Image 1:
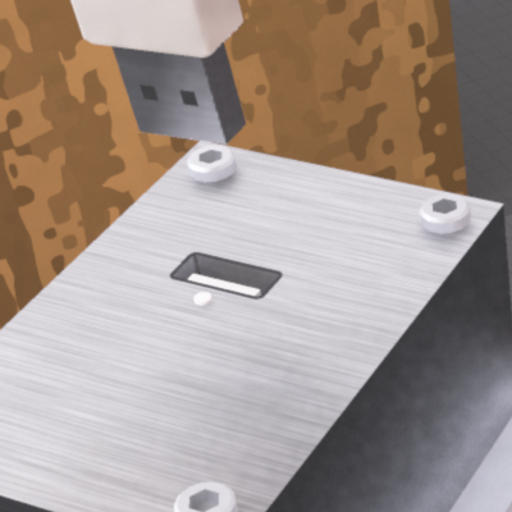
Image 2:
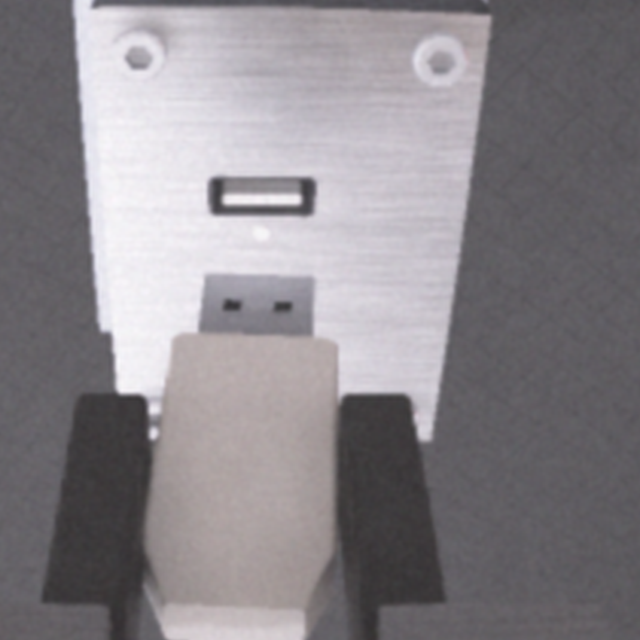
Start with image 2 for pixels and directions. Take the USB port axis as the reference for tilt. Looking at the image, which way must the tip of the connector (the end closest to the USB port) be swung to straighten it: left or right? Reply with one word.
left
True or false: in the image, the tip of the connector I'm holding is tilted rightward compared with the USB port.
True
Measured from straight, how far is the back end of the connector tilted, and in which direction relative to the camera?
1.7°, away from the camera
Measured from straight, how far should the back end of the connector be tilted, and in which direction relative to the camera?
1.7°, toward the camera
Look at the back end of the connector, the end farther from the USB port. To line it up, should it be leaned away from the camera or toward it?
Toward it
